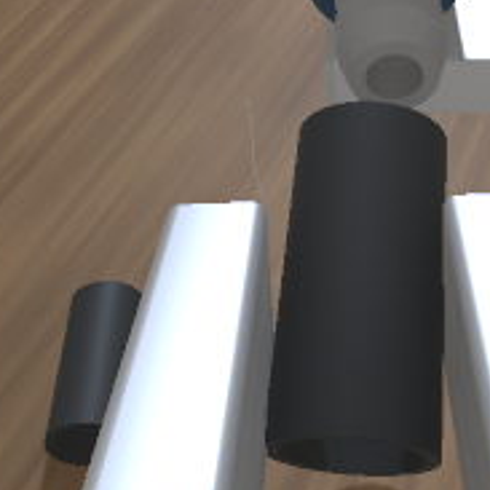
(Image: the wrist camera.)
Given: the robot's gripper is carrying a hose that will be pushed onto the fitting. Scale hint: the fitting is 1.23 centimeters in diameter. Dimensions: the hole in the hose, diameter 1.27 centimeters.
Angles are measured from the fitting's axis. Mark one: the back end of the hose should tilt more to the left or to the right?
right
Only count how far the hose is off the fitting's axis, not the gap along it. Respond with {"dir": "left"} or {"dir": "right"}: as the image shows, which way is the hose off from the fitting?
{"dir": "left"}
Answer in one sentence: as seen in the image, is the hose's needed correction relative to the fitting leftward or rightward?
Its needed correction is rightward.
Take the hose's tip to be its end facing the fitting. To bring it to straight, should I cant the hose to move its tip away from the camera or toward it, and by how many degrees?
Tip away from the camera, 18.1°
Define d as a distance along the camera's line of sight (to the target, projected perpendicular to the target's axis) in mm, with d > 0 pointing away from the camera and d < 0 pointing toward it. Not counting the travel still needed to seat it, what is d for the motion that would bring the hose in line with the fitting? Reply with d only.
-2.5
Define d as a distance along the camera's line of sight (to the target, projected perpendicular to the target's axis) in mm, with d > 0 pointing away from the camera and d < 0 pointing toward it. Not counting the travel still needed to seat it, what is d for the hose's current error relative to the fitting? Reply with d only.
2.5
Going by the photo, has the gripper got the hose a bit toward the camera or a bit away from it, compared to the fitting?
A bit away from the camera, 2.5 mm.
